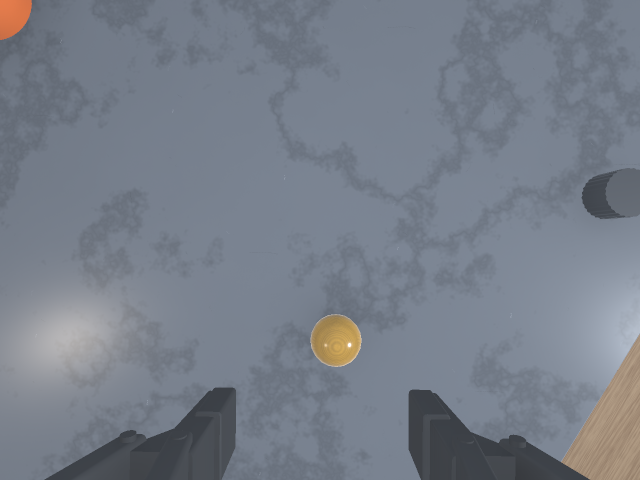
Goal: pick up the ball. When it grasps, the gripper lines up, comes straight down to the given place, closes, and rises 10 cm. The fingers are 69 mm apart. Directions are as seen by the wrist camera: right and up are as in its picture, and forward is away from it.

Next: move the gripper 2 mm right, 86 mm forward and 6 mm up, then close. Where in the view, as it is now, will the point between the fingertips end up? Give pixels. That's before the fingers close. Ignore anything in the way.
[325, 344]

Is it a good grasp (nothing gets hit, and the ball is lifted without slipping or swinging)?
Yes
